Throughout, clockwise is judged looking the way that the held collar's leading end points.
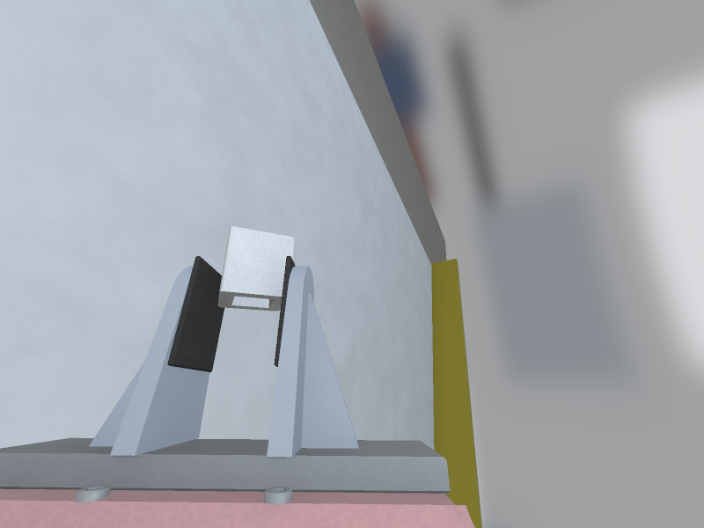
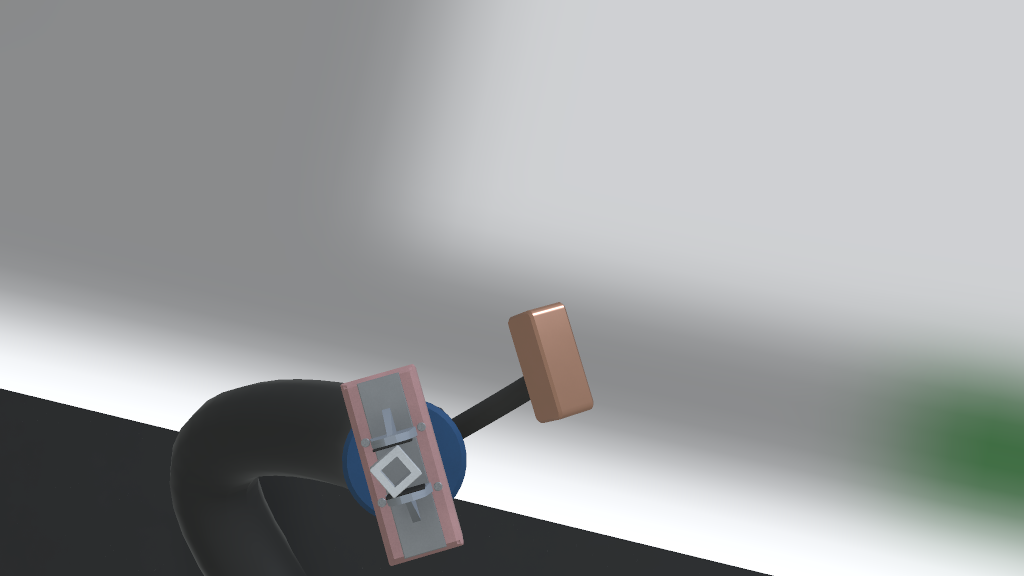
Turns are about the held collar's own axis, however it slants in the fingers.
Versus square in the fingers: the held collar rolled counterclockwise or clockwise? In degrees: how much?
26° clockwise
